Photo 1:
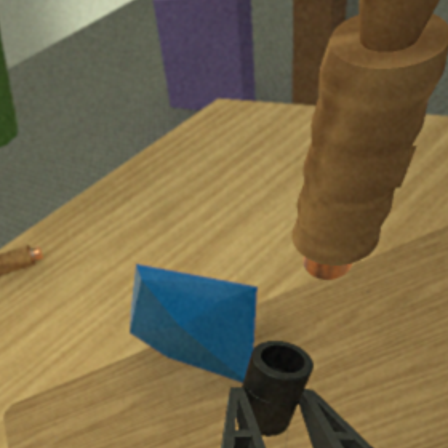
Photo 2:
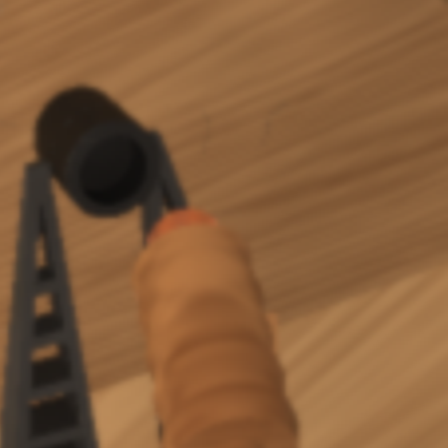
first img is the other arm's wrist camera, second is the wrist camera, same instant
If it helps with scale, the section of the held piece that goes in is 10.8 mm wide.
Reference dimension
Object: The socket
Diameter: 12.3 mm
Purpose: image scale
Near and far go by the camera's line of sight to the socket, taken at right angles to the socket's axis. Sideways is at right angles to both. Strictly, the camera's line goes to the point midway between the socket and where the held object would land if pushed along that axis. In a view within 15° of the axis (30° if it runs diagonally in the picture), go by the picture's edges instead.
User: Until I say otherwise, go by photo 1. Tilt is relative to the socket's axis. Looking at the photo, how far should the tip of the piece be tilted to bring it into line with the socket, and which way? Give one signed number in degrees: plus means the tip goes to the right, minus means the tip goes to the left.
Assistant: -4°
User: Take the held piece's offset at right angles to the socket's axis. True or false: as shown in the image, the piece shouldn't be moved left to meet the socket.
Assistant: False
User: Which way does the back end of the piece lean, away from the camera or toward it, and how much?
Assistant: Toward the camera, 19 degrees.
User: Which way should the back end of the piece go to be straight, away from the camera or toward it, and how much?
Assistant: Away from the camera, 19 degrees.
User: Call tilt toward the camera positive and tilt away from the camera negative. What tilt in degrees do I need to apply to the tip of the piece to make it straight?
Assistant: +19°
